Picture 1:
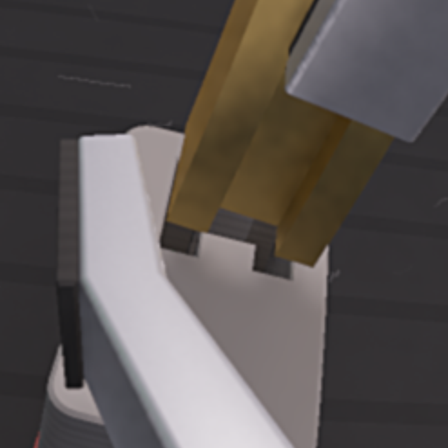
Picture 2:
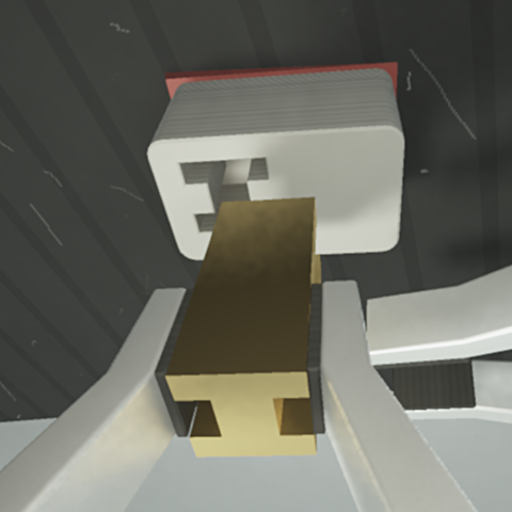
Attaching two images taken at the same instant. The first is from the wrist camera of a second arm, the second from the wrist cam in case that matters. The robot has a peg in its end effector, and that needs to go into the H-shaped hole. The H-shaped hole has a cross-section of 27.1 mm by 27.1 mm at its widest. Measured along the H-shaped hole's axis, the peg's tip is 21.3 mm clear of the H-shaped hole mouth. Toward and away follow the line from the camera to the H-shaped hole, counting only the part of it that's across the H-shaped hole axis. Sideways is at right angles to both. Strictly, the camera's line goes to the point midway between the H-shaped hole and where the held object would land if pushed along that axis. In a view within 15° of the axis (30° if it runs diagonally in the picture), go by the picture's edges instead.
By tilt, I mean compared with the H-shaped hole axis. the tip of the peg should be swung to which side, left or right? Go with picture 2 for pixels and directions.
left
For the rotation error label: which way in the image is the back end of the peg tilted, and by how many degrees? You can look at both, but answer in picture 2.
Left, 2°
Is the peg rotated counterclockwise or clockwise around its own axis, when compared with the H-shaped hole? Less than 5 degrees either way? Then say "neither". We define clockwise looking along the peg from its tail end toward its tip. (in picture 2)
neither
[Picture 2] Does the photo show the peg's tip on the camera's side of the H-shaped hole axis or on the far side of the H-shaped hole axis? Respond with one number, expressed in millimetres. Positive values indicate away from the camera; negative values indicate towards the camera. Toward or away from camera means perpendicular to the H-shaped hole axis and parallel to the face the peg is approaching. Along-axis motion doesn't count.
-3.9
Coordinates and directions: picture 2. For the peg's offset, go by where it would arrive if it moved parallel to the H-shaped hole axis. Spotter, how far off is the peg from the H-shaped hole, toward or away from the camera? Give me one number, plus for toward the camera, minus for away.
+3.9 mm
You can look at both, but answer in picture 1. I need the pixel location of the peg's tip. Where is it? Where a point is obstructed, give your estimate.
(247,192)
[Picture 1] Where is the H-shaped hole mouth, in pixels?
(231,215)
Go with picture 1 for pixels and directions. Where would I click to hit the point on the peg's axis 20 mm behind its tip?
(289,108)
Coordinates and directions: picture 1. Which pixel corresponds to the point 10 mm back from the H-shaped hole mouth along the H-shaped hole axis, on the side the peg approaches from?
(243,180)
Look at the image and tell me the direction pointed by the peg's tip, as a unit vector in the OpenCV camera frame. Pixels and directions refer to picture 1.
[-0.18, 0.68, 0.71]
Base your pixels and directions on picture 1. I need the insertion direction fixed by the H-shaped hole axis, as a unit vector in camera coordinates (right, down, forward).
[-0.08, 0.71, 0.70]
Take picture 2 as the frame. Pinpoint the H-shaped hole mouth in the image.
(230,198)
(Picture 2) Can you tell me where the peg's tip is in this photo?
(274,239)
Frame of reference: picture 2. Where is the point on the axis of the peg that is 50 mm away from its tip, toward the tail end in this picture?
(255,362)
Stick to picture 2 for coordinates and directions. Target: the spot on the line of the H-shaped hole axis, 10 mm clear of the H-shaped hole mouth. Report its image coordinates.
(226,216)
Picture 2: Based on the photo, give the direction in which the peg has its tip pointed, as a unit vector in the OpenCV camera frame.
[0.03, -0.66, 0.75]
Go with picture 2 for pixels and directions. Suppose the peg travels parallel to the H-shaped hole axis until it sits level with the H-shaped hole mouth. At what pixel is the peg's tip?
(278,197)
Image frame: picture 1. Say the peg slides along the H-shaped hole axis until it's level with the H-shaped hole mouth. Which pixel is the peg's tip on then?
(219,269)
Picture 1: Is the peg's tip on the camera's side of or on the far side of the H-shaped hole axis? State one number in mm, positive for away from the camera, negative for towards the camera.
-15.8
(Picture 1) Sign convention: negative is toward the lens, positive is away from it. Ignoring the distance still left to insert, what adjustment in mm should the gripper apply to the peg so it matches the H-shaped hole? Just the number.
15.8
